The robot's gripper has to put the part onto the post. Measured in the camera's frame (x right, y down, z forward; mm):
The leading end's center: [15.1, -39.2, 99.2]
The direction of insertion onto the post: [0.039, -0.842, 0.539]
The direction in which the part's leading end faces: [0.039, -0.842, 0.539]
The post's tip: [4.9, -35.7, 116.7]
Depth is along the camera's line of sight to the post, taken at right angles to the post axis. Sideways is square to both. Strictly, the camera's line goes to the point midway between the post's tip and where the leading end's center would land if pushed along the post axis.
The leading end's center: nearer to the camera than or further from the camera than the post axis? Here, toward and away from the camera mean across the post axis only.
nearer
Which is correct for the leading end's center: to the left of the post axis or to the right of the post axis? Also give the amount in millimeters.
11.9 mm right
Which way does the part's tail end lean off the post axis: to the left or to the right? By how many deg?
0°
